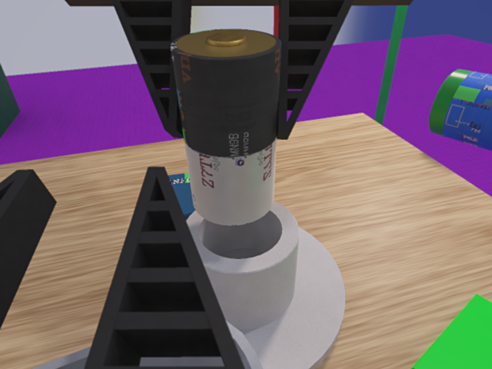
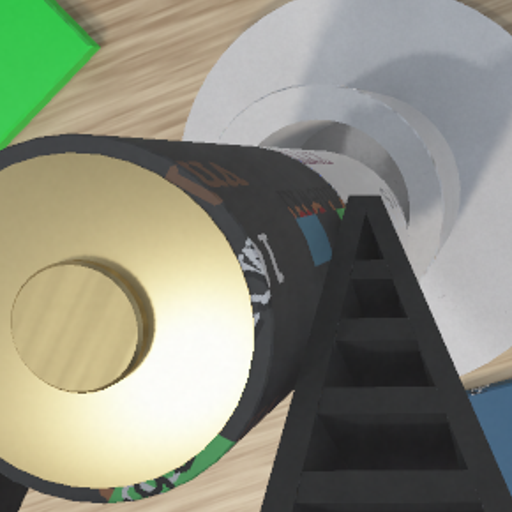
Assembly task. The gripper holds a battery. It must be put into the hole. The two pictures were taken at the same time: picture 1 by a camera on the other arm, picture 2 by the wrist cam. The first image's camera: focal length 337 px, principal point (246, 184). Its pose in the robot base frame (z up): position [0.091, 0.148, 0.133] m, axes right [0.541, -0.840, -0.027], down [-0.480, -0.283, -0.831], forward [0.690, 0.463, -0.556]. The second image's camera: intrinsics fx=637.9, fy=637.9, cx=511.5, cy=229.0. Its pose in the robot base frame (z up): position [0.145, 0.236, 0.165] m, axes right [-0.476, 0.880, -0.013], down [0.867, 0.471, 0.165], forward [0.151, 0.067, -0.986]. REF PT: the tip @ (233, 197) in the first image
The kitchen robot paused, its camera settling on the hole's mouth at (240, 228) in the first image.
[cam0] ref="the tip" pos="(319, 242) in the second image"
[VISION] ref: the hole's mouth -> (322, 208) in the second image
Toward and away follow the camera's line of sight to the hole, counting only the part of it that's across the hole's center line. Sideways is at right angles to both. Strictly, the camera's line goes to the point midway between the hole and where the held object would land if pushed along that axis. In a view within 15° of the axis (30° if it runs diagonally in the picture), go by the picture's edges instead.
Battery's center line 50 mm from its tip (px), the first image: (227, 77)
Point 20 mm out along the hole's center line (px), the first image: (238, 188)
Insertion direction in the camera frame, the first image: [0.03, 0.83, 0.56]
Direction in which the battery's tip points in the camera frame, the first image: [0.01, 0.79, 0.61]
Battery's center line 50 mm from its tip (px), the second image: (158, 298)
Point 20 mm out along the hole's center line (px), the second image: (286, 223)
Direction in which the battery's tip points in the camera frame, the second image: [0.03, -0.10, 0.99]
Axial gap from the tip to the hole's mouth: 12.2 mm
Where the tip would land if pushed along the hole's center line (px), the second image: (338, 230)
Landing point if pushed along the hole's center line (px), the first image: (234, 220)
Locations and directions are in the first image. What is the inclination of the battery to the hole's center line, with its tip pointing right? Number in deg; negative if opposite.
-1
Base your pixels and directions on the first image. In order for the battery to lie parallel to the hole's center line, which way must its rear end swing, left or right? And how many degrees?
Left, 1°
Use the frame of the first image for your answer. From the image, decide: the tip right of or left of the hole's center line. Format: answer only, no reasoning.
Left
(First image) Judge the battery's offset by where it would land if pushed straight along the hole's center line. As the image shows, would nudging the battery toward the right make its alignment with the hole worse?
No
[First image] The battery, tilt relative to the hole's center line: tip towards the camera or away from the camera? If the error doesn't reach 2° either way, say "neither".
Away
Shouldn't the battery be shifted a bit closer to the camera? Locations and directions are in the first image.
Yes
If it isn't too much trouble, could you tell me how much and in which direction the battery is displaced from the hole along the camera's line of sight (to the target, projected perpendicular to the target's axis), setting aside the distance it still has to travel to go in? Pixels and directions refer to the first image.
4.9 mm away from the camera
